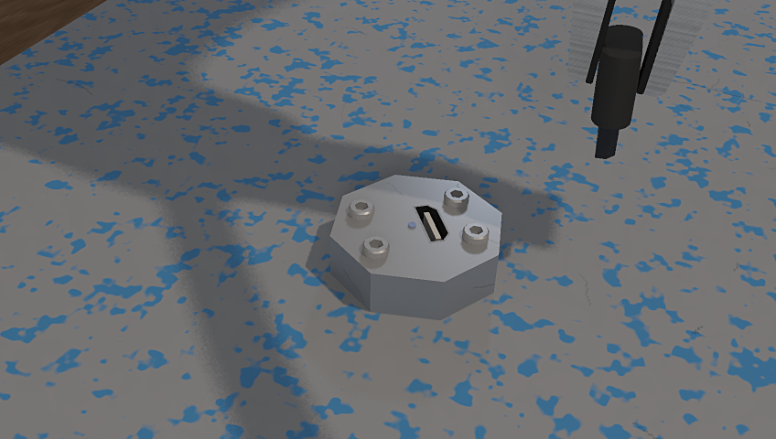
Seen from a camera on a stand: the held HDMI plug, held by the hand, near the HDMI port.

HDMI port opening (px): [432, 222]
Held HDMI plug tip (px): [605, 144]
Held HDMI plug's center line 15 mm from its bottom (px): [615, 87]
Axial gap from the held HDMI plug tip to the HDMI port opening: 25.2 mm
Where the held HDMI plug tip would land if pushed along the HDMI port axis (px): [588, 228]
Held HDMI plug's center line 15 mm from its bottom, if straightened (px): [617, 88]
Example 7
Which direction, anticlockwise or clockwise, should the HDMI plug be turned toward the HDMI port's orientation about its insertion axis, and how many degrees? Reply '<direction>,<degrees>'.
anticlockwise,28
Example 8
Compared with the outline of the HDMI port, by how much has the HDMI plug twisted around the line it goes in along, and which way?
Clockwise, 28°.
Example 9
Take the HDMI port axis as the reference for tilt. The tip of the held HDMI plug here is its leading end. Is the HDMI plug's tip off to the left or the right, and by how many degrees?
The right, 2°
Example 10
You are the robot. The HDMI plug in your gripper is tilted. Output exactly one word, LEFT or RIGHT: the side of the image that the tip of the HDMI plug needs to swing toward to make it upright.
LEFT
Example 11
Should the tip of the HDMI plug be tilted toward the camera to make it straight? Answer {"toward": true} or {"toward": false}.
{"toward": false}
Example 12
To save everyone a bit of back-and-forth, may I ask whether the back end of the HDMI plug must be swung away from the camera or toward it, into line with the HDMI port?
Toward
